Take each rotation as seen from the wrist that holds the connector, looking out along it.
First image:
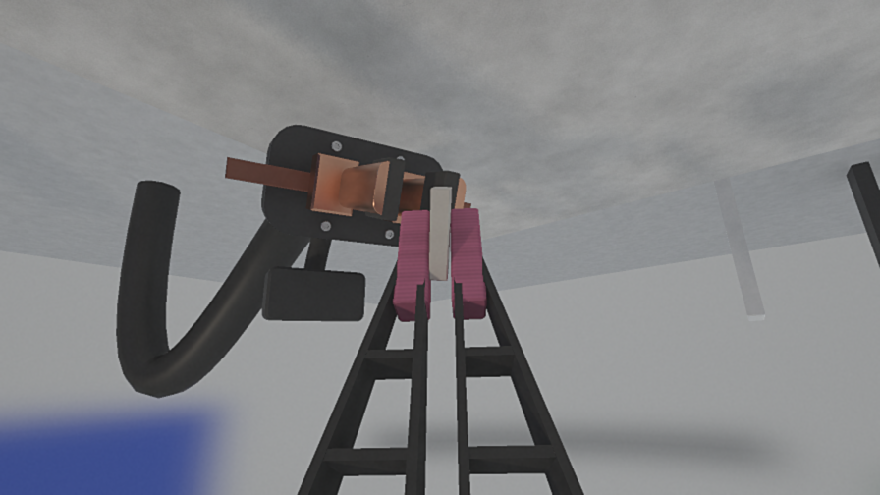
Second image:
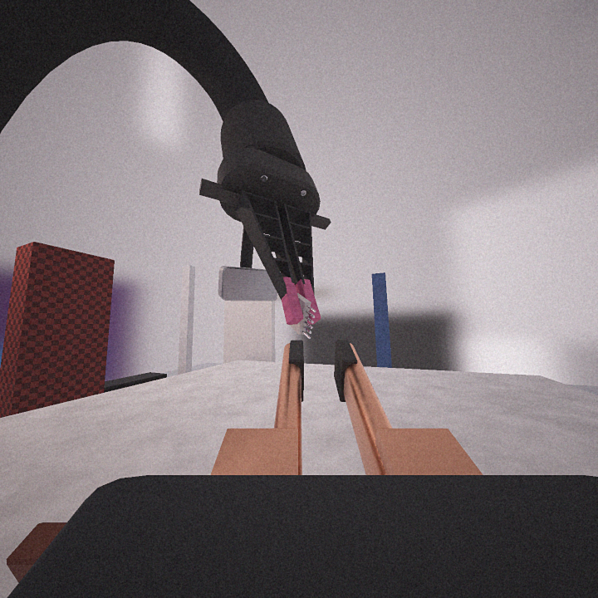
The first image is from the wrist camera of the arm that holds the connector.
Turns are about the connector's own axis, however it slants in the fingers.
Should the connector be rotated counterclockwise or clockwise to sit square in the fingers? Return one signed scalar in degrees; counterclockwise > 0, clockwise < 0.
4.5
